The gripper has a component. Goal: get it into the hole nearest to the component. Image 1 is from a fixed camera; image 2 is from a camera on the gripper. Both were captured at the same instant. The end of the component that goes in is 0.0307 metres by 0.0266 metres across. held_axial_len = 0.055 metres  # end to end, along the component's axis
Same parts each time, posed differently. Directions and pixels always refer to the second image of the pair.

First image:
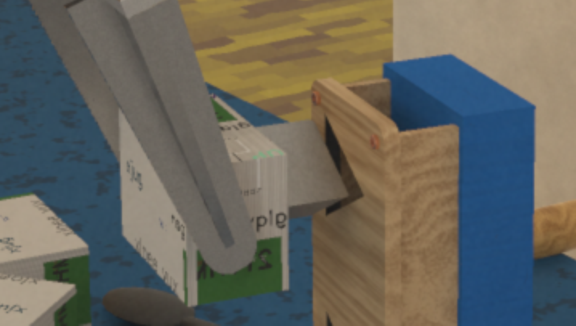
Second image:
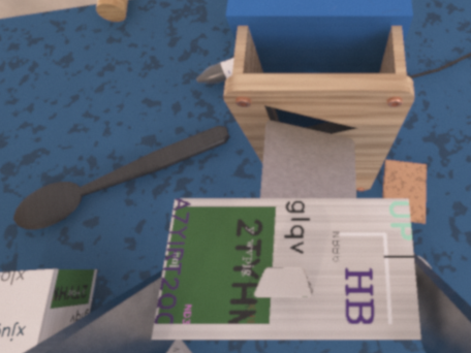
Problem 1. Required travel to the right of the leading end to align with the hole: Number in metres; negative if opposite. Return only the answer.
0.0000
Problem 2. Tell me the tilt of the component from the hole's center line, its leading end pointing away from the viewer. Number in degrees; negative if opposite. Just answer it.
0
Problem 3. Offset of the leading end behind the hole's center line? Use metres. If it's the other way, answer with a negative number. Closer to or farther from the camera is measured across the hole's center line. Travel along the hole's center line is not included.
0.0000
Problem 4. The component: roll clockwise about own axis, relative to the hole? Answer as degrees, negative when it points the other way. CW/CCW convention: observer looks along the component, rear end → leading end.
0
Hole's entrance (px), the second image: (301, 128)

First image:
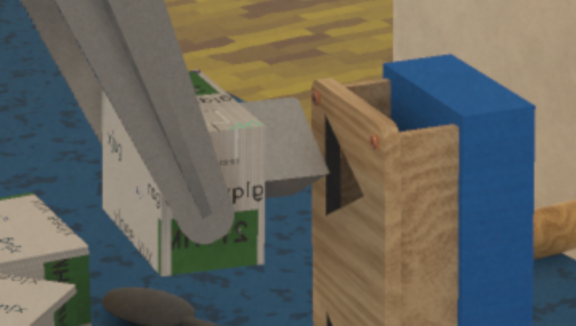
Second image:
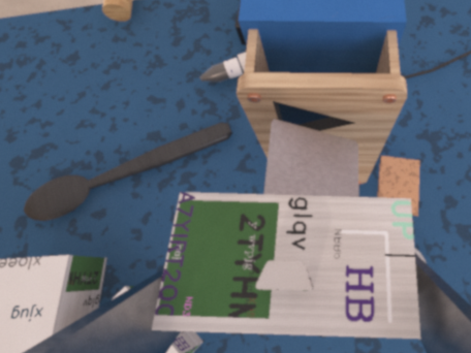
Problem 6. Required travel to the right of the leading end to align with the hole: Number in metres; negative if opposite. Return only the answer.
-0.0004
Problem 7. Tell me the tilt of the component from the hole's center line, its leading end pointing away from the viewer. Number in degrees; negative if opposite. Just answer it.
2
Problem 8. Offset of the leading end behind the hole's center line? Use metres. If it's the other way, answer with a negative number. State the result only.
-0.0080
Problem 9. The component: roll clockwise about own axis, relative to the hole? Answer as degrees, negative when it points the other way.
-1
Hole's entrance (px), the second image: (304, 122)

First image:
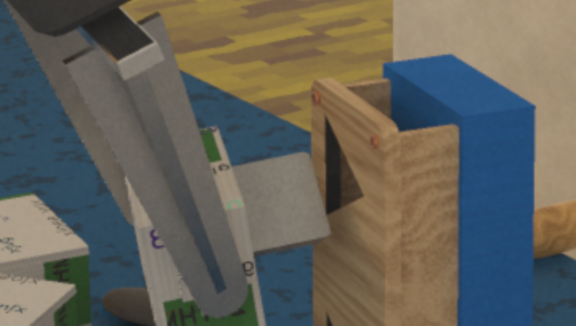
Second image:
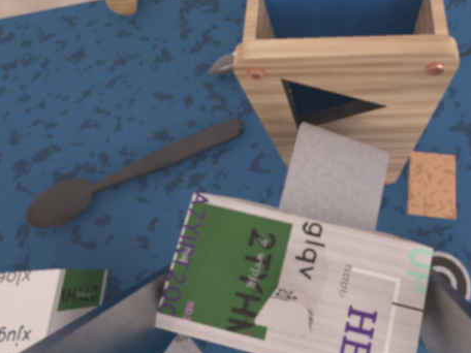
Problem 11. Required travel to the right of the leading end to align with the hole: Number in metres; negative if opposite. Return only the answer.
-0.0033
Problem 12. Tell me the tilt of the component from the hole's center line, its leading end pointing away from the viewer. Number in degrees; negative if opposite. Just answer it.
-9
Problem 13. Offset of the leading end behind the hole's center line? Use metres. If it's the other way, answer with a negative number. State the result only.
0.0087
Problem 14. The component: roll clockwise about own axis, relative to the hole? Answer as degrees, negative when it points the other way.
3
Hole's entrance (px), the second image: (322, 107)

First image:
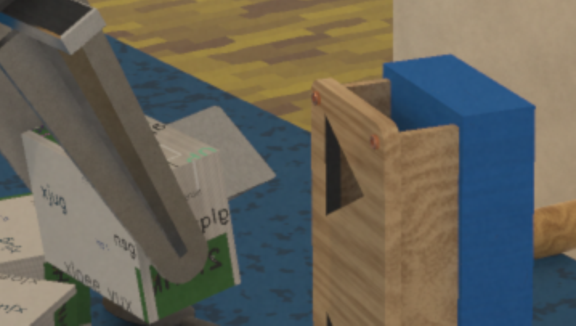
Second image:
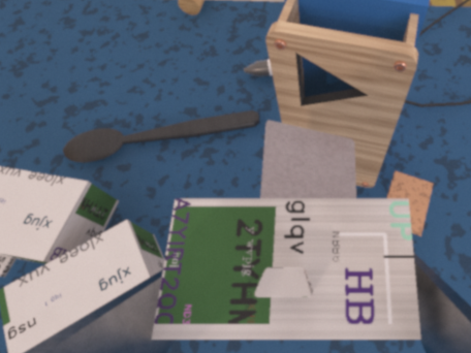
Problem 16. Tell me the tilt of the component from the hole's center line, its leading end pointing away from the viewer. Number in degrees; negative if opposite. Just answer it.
-6
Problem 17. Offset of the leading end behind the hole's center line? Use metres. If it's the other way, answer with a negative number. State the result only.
-0.0093
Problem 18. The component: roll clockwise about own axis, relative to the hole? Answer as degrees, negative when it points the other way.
0
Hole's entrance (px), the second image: (321, 86)

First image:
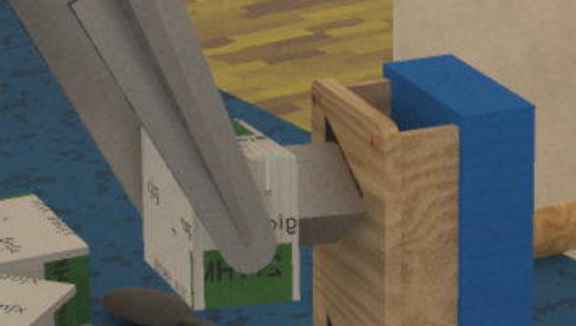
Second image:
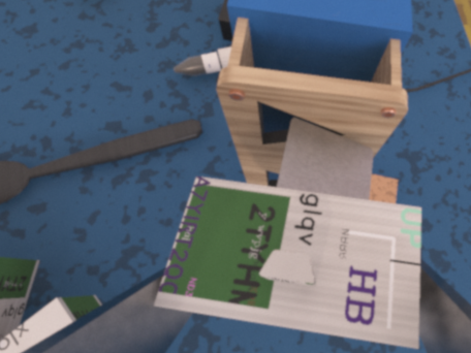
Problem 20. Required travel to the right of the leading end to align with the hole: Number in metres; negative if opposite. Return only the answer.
-0.0113
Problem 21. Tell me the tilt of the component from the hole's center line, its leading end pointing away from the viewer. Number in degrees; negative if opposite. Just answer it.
2
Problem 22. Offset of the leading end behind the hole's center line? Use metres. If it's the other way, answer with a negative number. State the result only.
0.0036
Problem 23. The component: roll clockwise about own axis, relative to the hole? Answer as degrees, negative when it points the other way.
-8
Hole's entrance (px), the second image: (289, 128)

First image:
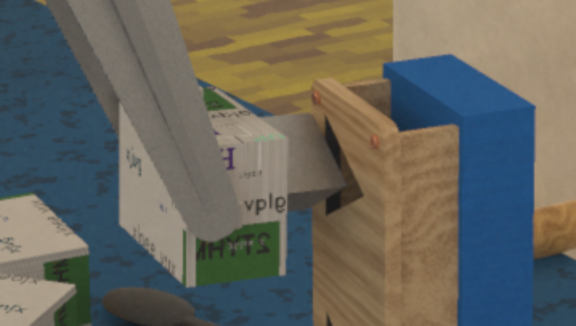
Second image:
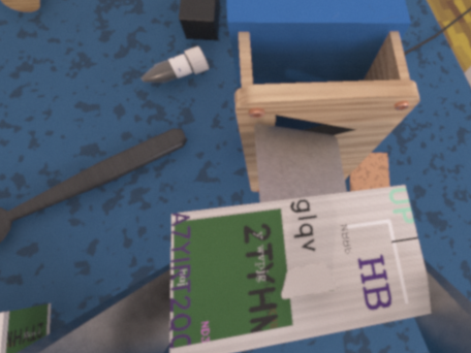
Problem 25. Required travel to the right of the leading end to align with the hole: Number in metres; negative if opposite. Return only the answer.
0.0063
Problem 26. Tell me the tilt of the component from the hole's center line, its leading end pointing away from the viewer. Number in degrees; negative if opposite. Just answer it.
3
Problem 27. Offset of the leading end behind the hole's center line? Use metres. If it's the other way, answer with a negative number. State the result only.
-0.0007
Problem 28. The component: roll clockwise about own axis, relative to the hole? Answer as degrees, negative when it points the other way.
-2
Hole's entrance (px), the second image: (302, 133)
